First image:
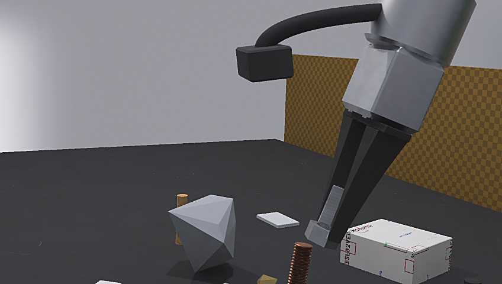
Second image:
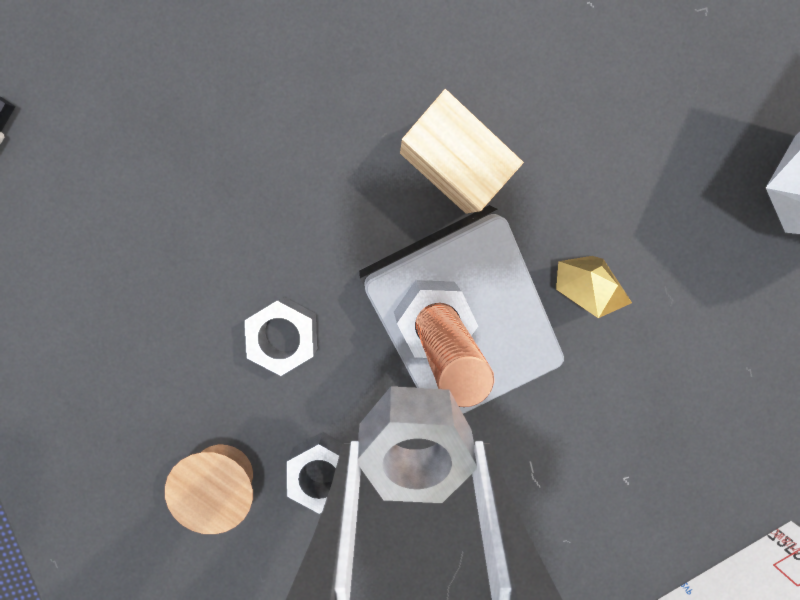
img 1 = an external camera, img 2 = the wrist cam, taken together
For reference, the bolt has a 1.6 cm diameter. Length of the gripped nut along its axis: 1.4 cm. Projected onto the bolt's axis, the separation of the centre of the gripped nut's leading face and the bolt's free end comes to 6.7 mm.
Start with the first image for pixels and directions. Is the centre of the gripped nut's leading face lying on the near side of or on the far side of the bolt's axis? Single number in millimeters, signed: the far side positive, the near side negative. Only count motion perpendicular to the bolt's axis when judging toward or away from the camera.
-11.4
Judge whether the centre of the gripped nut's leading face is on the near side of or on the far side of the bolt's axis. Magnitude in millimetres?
near side, 11.4 mm
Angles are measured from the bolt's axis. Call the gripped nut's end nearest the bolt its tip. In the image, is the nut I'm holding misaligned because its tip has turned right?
No
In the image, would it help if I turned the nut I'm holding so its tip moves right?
Yes
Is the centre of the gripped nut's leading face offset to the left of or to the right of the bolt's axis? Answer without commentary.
right
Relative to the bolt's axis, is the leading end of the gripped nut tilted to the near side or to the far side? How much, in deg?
far side, 2 degrees
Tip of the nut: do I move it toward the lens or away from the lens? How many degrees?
Toward the lens, 2°
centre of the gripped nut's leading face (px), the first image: x=319, y=242
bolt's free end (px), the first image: x=303, y=244
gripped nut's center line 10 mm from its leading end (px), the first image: x=324, y=231
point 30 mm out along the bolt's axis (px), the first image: x=310, y=209
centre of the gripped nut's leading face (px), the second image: x=415, y=426
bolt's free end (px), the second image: x=467, y=382
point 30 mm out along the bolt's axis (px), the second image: x=497, y=443
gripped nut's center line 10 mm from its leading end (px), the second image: x=416, y=453
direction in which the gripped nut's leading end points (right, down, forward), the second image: [0.00, -0.48, 0.88]
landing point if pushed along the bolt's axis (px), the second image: x=412, y=413
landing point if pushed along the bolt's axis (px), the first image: x=318, y=250
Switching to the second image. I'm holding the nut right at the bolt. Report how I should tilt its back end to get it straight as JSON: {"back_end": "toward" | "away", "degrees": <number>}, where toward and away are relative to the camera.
{"back_end": "toward", "degrees": 9}
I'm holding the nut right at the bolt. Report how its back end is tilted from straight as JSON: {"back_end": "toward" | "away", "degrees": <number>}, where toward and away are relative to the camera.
{"back_end": "away", "degrees": 9}
